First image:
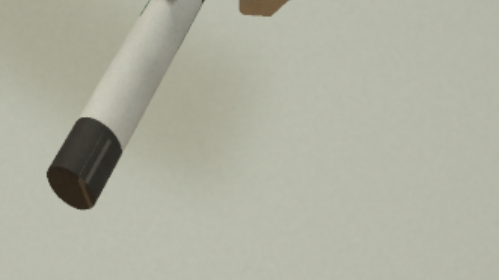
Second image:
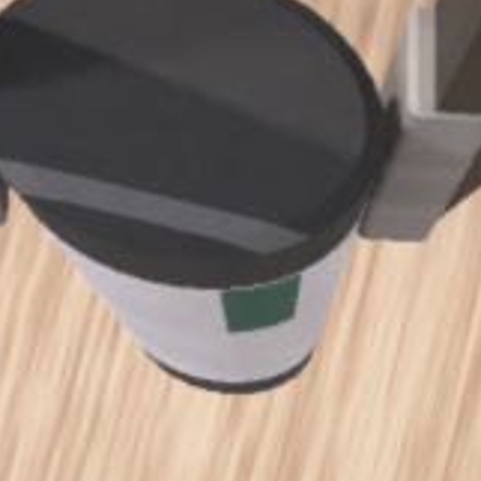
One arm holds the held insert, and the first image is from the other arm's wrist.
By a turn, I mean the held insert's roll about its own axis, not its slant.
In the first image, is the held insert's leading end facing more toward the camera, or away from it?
toward

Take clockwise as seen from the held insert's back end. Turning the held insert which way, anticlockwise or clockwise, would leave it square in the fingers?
anticlockwise

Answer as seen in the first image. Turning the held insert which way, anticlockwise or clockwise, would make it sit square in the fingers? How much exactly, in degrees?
13° clockwise

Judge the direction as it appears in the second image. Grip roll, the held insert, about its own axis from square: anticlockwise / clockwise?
clockwise
